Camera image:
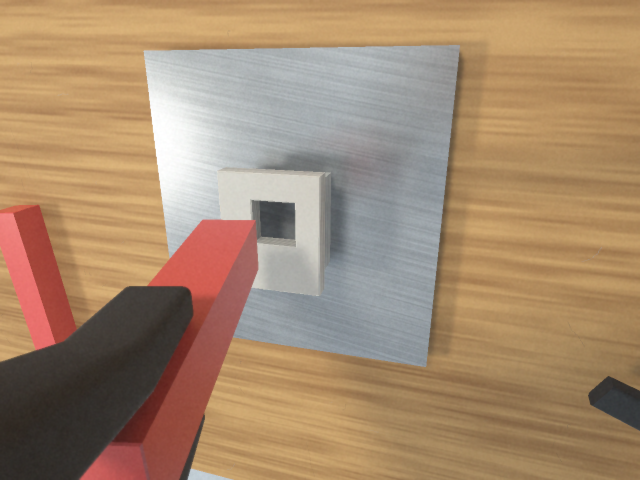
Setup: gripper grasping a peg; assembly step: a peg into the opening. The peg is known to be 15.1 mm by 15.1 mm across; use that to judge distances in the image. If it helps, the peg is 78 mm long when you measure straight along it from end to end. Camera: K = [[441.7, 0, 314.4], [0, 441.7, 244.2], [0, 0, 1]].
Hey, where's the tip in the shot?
(231, 244)
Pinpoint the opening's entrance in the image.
(273, 223)
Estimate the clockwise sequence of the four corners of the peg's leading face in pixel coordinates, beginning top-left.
(202, 219), (255, 219), (258, 268), (208, 267)
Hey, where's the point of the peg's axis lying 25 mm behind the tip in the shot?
(207, 285)
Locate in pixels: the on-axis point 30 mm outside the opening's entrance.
(237, 254)
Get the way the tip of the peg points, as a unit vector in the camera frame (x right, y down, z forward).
[0.05, -0.39, 0.92]
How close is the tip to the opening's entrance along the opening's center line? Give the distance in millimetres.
29 mm
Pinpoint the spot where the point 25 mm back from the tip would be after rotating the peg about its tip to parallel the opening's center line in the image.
(185, 279)
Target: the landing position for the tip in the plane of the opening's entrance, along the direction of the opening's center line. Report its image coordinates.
(267, 215)
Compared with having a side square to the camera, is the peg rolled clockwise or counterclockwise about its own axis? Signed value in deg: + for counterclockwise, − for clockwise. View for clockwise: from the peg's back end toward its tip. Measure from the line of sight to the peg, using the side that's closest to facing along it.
31
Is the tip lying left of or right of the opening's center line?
left
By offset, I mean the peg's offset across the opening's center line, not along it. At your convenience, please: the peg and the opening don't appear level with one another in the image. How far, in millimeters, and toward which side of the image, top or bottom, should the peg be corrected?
Toward the bottom, 3 mm
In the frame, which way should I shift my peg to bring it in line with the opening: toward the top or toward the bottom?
bottom
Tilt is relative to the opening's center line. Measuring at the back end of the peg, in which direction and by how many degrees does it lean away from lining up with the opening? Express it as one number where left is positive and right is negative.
-12°
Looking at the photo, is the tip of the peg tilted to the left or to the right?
To the left.
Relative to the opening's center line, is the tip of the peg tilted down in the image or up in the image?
up
